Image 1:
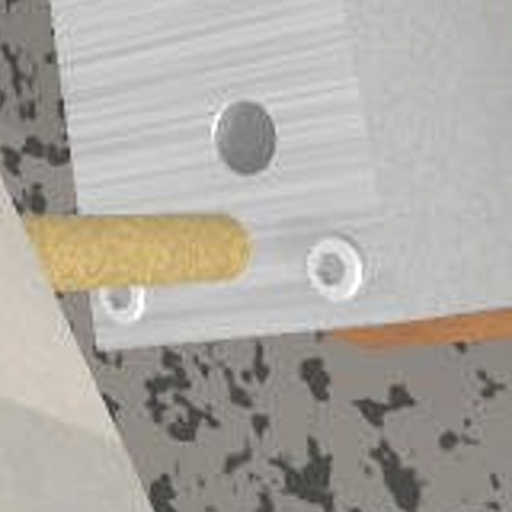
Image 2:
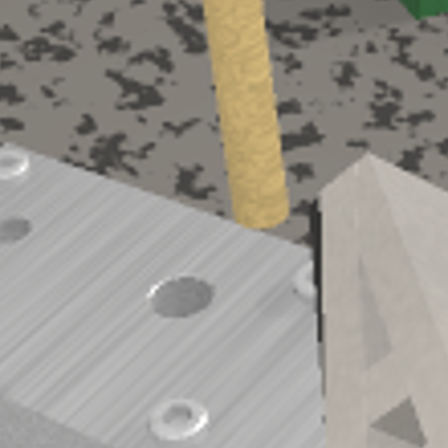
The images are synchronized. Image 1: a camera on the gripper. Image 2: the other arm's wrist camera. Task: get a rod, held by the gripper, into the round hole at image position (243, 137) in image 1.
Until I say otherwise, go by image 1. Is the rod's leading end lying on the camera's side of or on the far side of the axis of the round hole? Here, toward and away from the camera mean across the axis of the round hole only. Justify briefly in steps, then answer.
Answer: Image 1: tip at (223, 246), round hole at (243, 137)
Image 2: tip at (261, 215), round hole at (181, 296)
Let g be the gap along the axis, d the offset away from image 1's camera, and s the offset downward in image 1
s ≈ 10.3 mm
In image 1 it looks 2.3 mm out along the axis: 0.56 g + 0.83 d - 0.04 s = 2.3
In image 2 it looks 6.8 mm out along the axis: 0.79 g - 0.39 d - 0.48 s = 6.8
Solving: g = 12.4 mm, d = -5.1 mm
Answer: camera's side
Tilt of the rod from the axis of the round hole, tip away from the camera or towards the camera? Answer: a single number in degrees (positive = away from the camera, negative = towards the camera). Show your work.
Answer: If it were straight, the rod would be seen about 35° from end-on
It's seen about 33° from end-on
Its tail end leans 35 - 33 = 2° towards the camera, so its tip points away from the camera
Answer: 2
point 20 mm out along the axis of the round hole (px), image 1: (123, 138)
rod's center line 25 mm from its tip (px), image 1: (62, 253)
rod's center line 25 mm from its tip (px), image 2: (234, 18)
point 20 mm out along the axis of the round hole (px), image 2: (154, 153)
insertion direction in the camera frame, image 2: [0.13, 0.89, 0.44]
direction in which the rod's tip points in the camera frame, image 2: [0.12, 0.91, 0.40]
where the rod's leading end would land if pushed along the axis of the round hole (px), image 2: (275, 303)
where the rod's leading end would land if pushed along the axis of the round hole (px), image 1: (295, 240)
